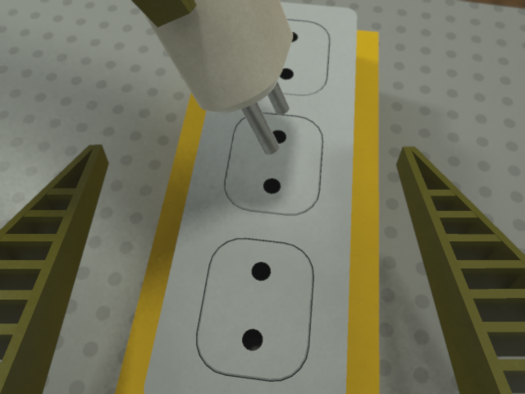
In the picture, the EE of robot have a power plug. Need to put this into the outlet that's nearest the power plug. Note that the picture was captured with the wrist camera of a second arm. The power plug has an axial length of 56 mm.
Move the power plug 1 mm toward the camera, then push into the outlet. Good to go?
No. That move goes the wrong way. Tilt the power plug's top 26° right and 22° toward the camera, pivoting on its tip. Shift the power plug 1 mm away from the camera. Then push it straight in.
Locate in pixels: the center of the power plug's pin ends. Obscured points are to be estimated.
(278,130)
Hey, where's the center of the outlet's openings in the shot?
(275,160)
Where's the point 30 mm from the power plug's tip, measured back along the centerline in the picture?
(230,33)
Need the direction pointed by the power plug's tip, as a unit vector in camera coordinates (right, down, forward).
[0.41, 0.70, 0.59]
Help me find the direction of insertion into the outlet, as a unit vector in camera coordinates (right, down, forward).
[0.00, 0.44, 0.90]
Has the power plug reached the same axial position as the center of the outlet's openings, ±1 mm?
no
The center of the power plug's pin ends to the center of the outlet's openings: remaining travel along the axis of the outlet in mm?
18 mm
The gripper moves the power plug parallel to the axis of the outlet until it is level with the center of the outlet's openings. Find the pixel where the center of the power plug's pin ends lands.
(276,163)
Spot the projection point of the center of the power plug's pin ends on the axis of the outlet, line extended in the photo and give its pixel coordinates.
(277,127)
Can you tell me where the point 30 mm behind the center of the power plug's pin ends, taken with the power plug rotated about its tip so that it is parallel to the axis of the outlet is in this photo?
(283,51)
